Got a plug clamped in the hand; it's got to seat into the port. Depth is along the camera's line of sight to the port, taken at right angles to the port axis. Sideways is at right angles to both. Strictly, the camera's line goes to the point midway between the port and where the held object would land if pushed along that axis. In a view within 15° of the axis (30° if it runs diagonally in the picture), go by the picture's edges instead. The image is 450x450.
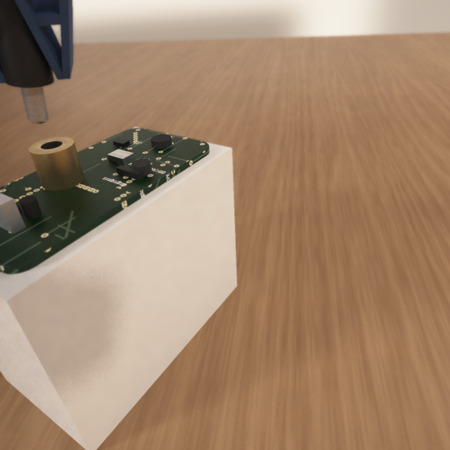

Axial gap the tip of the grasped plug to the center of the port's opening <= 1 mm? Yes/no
No
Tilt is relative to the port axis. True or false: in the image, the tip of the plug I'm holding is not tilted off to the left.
False
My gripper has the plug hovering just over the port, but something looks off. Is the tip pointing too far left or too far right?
Too far left.
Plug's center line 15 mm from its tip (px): [26, 64]
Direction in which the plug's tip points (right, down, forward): [-0.09, 0.80, 0.60]
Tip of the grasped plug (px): [38, 121]
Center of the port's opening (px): [51, 145]
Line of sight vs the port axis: 71°
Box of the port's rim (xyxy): [40, 141, 62, 149]
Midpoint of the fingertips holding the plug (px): [35, 72]
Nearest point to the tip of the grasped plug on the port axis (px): [42, 118]
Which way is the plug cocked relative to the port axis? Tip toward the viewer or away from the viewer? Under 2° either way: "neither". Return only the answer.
Away
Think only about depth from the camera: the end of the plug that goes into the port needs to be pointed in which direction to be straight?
Toward the camera
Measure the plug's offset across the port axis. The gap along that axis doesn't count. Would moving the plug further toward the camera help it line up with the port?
No
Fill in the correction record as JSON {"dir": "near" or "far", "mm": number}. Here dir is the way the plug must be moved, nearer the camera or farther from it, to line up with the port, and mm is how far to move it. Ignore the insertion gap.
{"dir": "far", "mm": 2.4}
